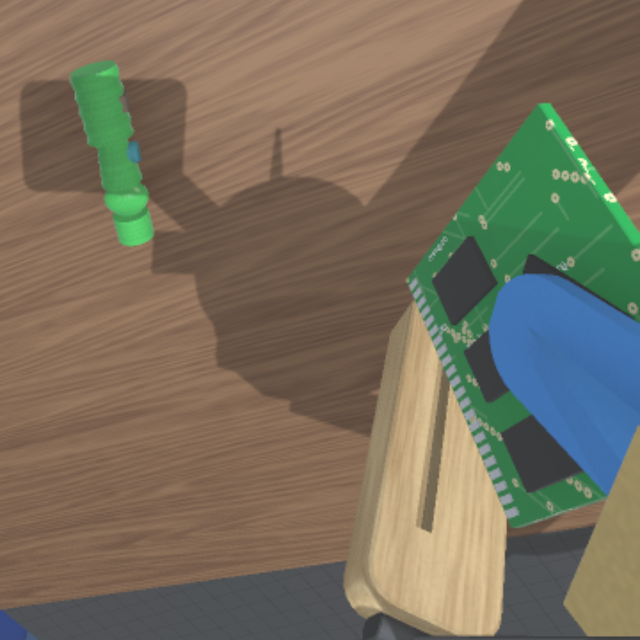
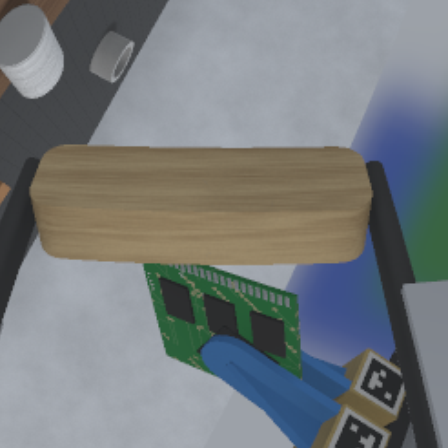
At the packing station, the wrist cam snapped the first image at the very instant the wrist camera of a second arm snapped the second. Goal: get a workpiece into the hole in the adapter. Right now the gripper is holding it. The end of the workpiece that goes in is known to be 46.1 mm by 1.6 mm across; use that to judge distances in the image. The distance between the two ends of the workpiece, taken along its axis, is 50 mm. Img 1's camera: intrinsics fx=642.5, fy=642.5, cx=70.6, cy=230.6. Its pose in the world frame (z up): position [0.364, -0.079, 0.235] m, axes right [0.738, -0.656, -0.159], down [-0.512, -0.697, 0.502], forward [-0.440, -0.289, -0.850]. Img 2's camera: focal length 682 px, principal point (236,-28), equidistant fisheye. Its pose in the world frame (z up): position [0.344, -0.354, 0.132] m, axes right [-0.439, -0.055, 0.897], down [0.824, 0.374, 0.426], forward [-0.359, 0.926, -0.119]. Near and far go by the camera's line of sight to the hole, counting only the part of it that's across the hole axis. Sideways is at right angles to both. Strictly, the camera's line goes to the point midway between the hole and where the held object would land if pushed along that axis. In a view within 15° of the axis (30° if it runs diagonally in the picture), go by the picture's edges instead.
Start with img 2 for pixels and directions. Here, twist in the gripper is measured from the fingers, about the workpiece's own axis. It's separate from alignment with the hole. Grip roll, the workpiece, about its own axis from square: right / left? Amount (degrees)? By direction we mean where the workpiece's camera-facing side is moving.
left, 5°
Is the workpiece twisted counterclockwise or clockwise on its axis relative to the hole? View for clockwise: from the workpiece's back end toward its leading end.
counterclockwise
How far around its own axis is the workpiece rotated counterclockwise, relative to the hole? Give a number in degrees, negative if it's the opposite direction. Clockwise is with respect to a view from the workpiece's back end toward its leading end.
30
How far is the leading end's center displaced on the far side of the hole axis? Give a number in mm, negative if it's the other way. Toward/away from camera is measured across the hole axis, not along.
3.2
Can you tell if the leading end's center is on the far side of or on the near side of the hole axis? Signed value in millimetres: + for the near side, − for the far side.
-3.2
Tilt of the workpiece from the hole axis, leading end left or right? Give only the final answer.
left
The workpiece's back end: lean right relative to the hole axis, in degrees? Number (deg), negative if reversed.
5
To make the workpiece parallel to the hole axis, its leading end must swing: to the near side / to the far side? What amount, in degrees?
near side, 1°
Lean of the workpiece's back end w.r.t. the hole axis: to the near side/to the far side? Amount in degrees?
near side, 1°
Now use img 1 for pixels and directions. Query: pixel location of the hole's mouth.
(438,418)
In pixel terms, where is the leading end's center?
(456,390)
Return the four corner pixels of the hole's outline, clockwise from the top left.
(443,324), (456,329), (431,533), (415,526)
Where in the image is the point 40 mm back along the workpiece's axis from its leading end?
(590,283)
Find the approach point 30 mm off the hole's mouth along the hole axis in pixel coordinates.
(510,348)
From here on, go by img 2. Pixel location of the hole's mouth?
(191,223)
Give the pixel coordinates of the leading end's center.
(212,268)
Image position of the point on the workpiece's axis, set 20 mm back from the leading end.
(221,319)
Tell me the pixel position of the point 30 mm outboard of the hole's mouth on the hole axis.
(196,307)
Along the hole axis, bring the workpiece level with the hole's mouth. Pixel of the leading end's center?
(211,213)
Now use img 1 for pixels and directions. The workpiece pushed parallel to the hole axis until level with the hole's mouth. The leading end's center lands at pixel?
(417,430)
